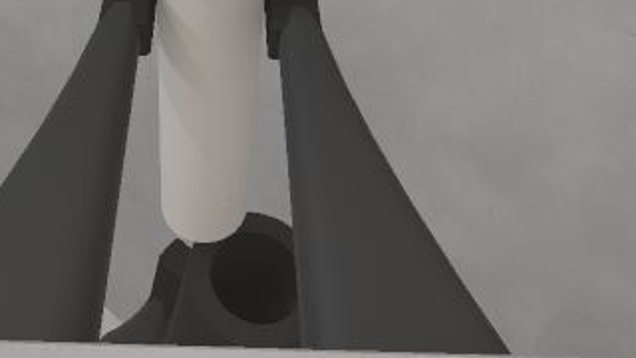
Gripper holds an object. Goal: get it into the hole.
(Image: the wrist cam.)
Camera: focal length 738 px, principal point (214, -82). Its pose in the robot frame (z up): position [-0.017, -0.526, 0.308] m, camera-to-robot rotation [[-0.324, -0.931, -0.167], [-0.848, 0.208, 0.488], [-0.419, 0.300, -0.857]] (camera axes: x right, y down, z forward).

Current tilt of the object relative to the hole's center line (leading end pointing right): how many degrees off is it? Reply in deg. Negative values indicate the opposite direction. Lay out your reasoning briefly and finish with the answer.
Leading end at (204, 205)
50 mm back along its center line: (208, 62)
If it were straight, that would be at (242, 68)
The difference has a component of 33.7 px left
At about 4.71 px/mm, that's 33.7 / 4.71 = 7.2 mm
Its rear end leans asin(7.2 / 50) = 8° that way, so its leading end points right
=> 8
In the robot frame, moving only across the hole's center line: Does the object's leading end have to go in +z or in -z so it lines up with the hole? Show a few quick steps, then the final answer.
Move right ≈ 17.7 mm, along [-0.57, -0.81, -0.17]
Move away from the camera ≈ -6.2 mm, along [0.24, 0.03, -0.97]
z: 17.7 × -0.17 + -6.2 × -0.97 = 3.0 mm
=> +z
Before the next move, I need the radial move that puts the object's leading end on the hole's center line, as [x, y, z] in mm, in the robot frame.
[-11.5, -14.5, 3.1]
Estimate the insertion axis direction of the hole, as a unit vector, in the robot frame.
[-0.79, 0.59, -0.17]
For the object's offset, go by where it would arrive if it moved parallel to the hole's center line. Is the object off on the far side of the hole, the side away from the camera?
Yes
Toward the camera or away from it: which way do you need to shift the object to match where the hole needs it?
Toward
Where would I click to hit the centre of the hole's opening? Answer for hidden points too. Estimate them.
(256, 275)
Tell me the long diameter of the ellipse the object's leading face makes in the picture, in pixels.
77 px
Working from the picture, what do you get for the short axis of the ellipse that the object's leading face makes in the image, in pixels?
67 px
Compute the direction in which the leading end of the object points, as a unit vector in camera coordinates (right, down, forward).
[-0.03, 0.83, 0.56]
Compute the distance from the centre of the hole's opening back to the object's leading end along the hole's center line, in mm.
9.9 mm
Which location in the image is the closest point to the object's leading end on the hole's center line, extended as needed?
(264, 254)
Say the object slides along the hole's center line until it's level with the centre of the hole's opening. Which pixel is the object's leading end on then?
(197, 227)
